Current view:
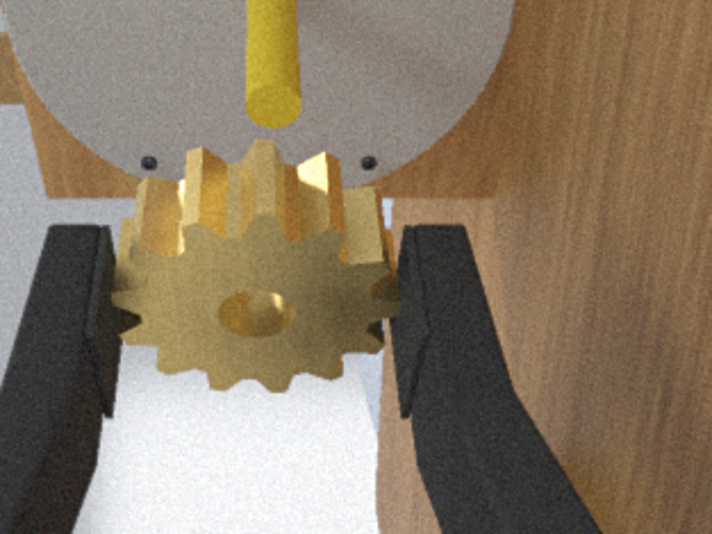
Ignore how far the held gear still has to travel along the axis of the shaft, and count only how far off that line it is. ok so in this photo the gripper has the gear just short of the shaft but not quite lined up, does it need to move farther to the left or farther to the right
farther to the right
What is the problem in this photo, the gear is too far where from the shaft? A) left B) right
A
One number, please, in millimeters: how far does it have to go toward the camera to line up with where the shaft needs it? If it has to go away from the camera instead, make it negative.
-3.9 mm
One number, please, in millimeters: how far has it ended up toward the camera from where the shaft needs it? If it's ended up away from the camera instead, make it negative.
+3.9 mm
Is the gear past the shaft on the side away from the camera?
No
